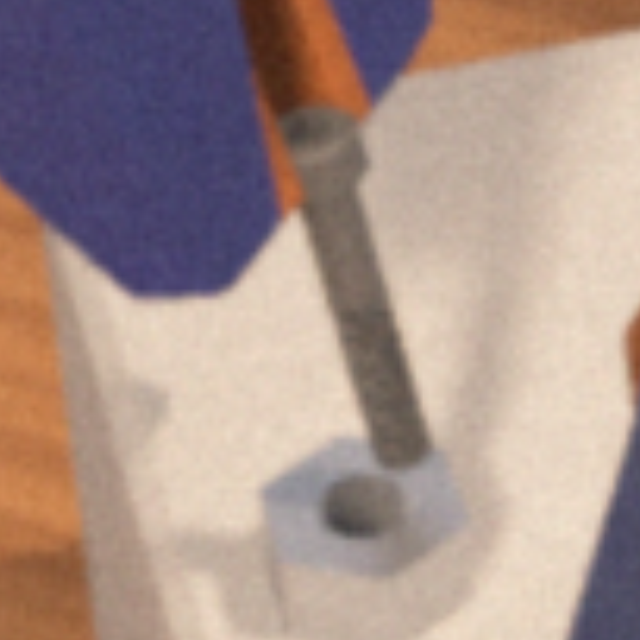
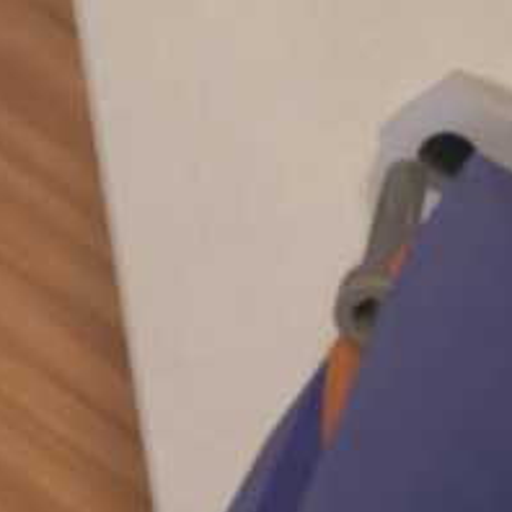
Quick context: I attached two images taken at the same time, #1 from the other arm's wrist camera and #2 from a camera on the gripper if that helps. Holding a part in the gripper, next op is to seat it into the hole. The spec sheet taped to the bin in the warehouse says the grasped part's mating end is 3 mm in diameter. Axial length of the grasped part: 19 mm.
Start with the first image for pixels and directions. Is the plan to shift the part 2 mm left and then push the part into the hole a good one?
Not yet. Swing the part's tail end 10.4° right and 6.5° to the near side, pivoting on its tip. Then make that move, and push it straight in.
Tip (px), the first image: (404, 454)
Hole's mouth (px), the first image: (364, 506)
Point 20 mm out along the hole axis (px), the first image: (339, 184)
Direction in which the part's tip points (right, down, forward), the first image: [0.25, 0.79, 0.56]
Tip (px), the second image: (406, 177)
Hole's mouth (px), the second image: (448, 164)
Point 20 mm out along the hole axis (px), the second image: (361, 263)
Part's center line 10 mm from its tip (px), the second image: (390, 245)
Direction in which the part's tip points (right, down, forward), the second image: [0.10, -0.38, 0.92]
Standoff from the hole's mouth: 3 mm
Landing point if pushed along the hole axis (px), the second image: (417, 166)
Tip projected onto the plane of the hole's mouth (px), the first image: (407, 495)
